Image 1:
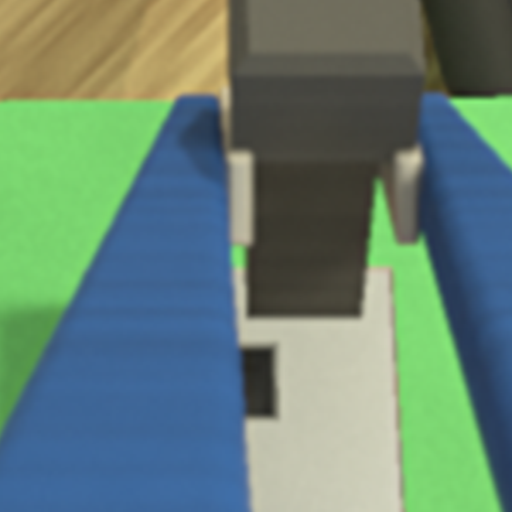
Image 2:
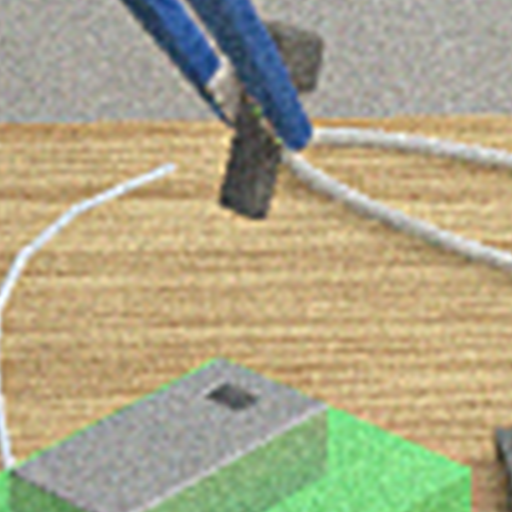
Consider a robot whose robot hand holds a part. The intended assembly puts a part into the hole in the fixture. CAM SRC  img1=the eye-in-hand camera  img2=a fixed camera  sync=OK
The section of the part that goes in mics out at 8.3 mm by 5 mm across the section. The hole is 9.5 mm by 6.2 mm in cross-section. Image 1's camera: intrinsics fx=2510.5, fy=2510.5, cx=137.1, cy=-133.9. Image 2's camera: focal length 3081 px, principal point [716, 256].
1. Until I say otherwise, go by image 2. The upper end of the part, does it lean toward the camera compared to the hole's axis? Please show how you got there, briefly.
If it were straight, the part would be seen about 63° from end-on
It's seen about 79° from end-on
Its upper end leans 79 - 63 = 16° away from the camera, so its bottom points toward the camera
=> no
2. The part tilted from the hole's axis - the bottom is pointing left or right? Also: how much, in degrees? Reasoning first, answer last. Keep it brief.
Bottom at [242, 213]
30 mm back along its center line: [276, 53]
If it were straight, that would be at [240, 62]
The difference has a component of 37.1 px right
At about 5.63 px/mm, that's 37.1 / 5.63 = 6.6 mm
Its upper end leans asin(6.6 / 30) = 13° that way, so its bottom points left
=> 13° left
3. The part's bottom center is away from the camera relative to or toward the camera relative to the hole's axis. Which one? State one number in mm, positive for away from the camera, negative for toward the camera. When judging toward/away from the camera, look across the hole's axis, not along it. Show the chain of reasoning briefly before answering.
Bottom at [242, 213], hole at [230, 396]
Gap along the axis ≈ 40.1 mm
Pushed straight in, it lands at [245, 402]
Its miss has a component of 6.3 px toward the camera
Scale that way ≈ 2.69 px/mm
Offset = 6.3 / 2.69 = 2.3 mm
=> -2.3
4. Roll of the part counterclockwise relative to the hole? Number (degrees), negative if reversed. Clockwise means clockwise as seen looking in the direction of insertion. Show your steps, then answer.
Across its bottom, its midline runs from [226, 206] to [258, 219]
Matched to the hole, that would run from [225, 206] to [259, 219]
So it's rolled about 1° clockwise
=> -1
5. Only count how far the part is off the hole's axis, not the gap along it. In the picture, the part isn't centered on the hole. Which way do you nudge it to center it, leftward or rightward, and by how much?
Leftward, 2.7 mm
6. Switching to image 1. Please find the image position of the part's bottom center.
[302, 290]
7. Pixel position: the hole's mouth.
[220, 382]
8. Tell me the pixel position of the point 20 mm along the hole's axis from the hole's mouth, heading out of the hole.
[234, 342]
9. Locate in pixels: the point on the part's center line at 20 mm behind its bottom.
[314, 130]
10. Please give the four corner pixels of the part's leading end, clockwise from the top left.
[244, 260], [358, 260], [362, 320], [245, 320]
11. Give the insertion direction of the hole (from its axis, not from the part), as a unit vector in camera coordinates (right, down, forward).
[-0.03, 0.35, 0.94]
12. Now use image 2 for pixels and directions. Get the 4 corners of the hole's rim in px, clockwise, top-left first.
[200, 394], [223, 381], [260, 398], [237, 411]
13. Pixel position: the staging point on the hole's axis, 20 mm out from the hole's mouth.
[228, 303]
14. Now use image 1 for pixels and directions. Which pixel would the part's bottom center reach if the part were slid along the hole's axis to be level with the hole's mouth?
[261, 379]
